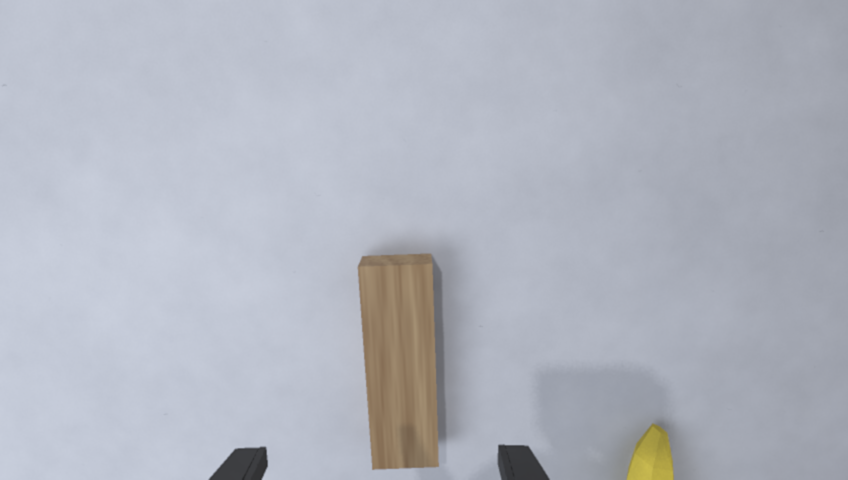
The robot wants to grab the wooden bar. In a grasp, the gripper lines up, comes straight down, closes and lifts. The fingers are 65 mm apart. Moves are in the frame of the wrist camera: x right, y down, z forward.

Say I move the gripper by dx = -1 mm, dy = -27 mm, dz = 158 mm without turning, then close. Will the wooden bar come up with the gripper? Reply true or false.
true
